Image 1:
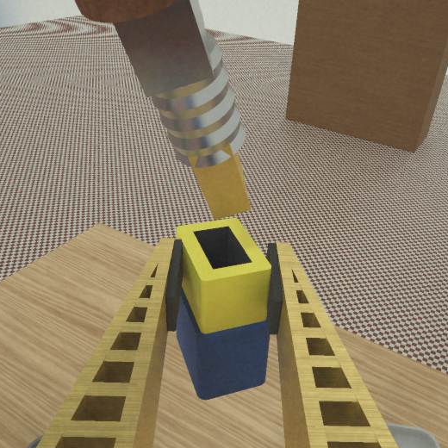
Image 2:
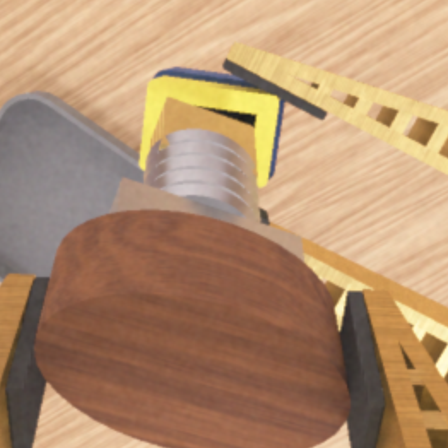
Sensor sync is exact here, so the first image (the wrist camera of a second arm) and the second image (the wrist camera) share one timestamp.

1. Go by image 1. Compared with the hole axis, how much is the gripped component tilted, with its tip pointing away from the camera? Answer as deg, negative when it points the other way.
13
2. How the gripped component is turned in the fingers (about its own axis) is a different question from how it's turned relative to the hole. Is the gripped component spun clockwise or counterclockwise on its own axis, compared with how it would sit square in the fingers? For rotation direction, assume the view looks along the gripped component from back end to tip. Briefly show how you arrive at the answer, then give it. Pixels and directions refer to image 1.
Across its tip, its midline runs from (212, 198) to (246, 188)
Square in the fingers, that would run from (214, 201) to (244, 185)
So it's rolled about 18° clockwise
Final answer: clockwise
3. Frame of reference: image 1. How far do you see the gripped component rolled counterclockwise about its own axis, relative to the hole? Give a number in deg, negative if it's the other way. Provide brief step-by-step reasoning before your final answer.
Across its tip, its midline runs from (212, 198) to (246, 188)
Matched to the hole, that would run from (213, 200) to (244, 186)
So it's rolled about 14° clockwise
Final answer: -14
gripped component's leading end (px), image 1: (229, 193)
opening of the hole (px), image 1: (221, 246)
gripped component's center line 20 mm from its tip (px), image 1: (206, 131)
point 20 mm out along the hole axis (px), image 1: (222, 183)
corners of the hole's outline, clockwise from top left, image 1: (192, 231), (228, 226), (252, 262), (212, 269)
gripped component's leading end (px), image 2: (202, 131)
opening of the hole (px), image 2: (208, 133)
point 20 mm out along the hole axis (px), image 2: (200, 143)
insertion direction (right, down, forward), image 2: [0.06, -0.28, 0.96]
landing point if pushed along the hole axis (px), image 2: (208, 124)
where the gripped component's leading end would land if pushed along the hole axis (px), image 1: (227, 244)
